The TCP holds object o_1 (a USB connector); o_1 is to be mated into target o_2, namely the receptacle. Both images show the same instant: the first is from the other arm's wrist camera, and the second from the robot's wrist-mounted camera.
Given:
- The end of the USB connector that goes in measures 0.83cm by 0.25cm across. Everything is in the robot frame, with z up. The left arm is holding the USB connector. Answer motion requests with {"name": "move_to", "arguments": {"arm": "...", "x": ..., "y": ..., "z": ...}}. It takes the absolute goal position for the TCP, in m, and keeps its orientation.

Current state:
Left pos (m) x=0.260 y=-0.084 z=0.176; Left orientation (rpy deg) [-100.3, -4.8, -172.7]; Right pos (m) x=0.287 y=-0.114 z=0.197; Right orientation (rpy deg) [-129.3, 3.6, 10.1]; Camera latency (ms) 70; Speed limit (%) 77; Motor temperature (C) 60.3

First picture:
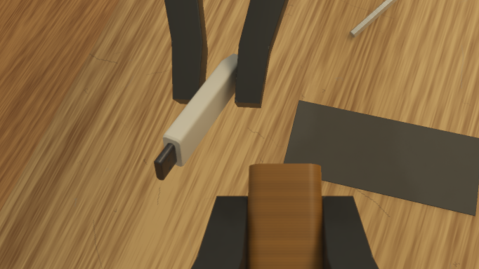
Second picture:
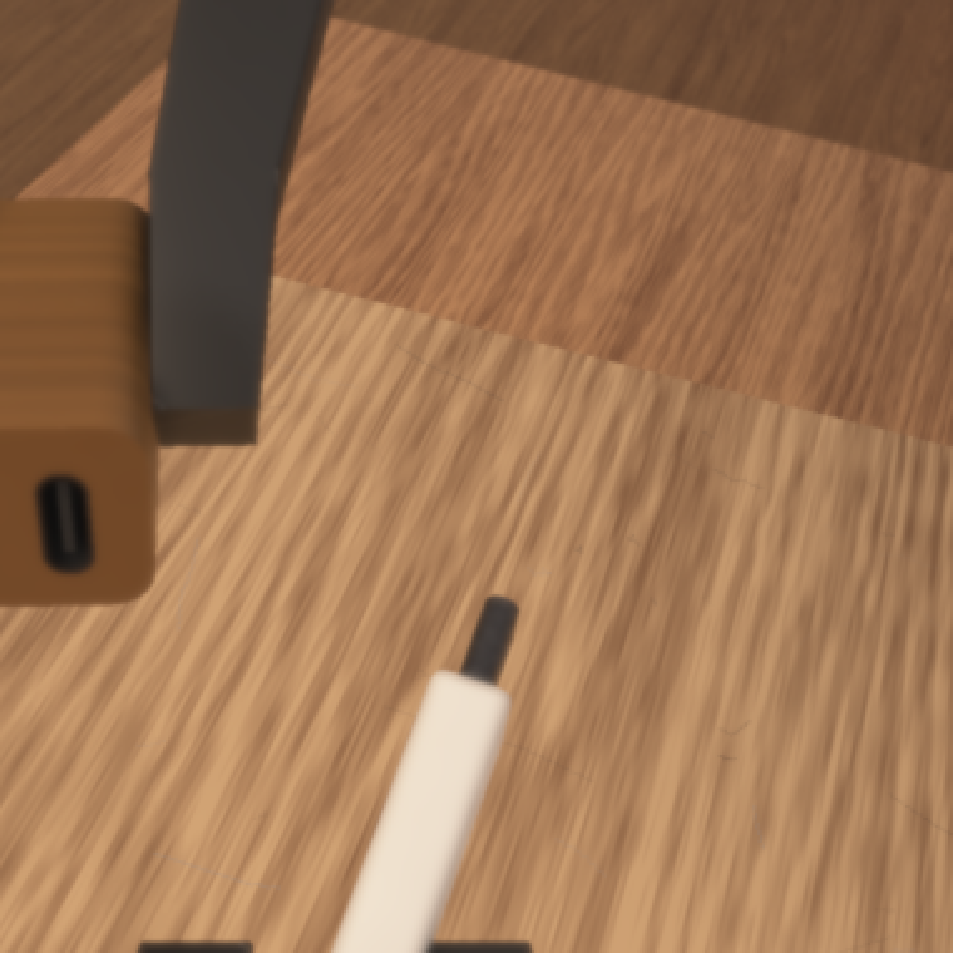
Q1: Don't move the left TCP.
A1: {"name": "move_to", "arguments": {"arm": "left", "x": 0.260, "y": -0.084, "z": 0.176}}
